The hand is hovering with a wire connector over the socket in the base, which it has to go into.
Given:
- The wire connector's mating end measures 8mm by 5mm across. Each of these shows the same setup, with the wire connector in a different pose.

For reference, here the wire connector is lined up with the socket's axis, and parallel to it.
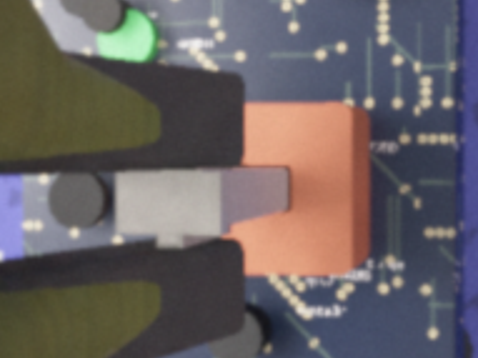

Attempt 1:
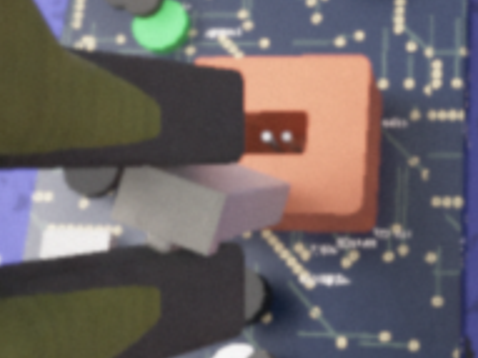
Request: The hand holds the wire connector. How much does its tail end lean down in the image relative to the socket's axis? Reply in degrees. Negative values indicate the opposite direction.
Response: 17
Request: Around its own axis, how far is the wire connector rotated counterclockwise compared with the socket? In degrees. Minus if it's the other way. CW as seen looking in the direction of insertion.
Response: -19
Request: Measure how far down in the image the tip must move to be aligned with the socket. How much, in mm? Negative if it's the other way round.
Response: -7.9
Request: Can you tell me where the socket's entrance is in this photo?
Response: (273, 132)

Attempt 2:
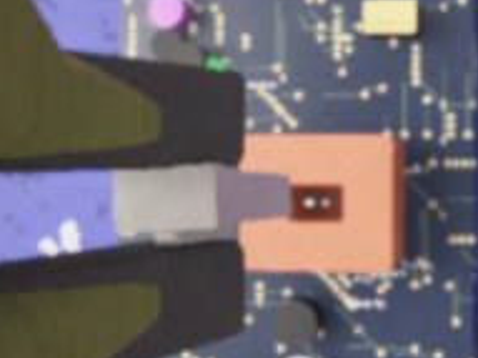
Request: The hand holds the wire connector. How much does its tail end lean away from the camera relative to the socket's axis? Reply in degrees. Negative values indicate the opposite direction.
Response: 1
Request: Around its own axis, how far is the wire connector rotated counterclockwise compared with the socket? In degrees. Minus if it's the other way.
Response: 4
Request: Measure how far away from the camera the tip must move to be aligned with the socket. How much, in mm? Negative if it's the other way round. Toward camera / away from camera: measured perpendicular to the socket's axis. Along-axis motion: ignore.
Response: 0.3
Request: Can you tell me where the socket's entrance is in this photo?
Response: (314, 203)

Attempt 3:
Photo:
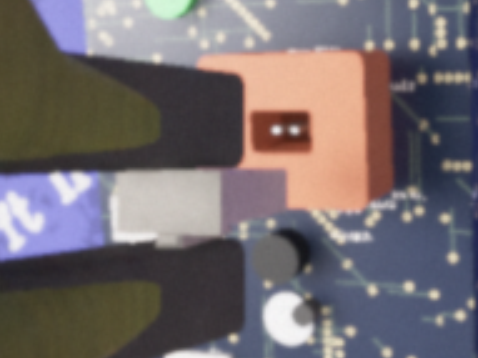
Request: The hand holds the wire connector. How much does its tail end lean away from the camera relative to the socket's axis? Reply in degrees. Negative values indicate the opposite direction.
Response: -11
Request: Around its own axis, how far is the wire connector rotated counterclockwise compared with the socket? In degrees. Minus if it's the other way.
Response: 0
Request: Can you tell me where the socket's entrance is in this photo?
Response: (280, 131)

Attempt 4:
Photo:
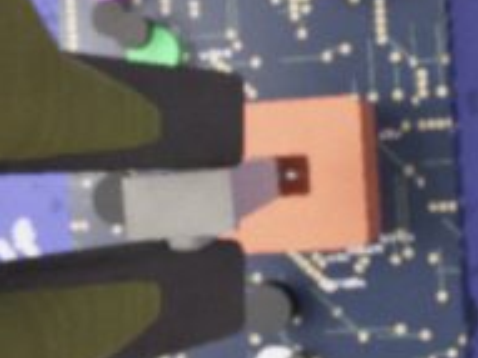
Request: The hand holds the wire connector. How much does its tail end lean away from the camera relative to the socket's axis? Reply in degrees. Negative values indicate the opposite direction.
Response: -5
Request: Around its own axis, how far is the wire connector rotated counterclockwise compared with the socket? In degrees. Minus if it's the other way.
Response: 1
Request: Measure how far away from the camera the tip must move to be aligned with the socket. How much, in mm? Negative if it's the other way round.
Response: 0.0
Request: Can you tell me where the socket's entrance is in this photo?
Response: (278, 176)

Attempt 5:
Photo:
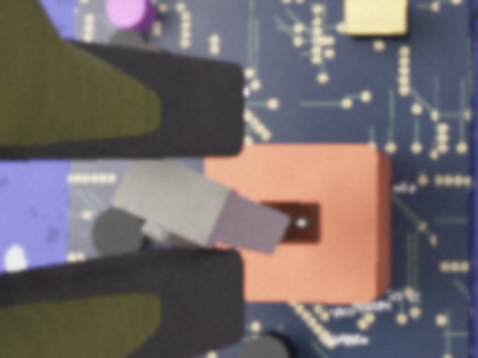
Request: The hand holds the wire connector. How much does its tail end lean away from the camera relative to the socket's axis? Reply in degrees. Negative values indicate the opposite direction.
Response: -1
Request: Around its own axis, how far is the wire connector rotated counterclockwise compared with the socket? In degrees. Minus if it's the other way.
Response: -22
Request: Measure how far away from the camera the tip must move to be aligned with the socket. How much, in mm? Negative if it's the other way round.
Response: -1.4
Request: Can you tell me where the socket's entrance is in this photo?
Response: (288, 222)

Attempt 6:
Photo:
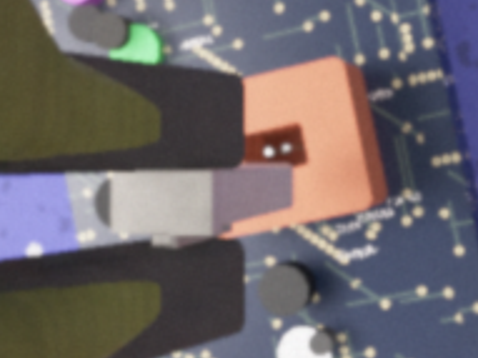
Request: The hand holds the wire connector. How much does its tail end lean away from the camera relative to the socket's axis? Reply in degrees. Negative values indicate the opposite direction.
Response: 2
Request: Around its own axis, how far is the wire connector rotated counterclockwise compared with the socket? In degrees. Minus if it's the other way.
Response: -12
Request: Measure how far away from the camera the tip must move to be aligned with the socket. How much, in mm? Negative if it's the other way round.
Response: 2.0
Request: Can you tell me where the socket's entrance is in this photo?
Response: (273, 150)

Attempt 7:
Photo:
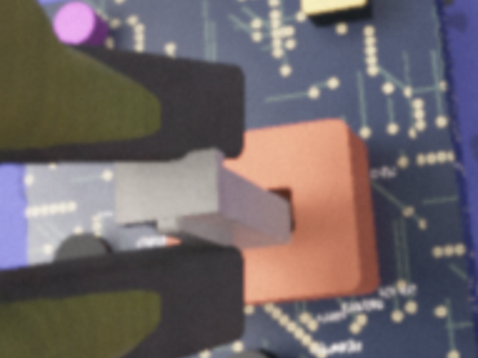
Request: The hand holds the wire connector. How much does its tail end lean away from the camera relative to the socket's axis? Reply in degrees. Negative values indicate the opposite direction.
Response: 1
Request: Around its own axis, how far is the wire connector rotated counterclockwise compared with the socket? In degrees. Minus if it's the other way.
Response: 0
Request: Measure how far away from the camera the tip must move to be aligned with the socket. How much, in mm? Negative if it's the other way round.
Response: 0.5
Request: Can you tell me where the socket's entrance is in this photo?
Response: (257, 213)
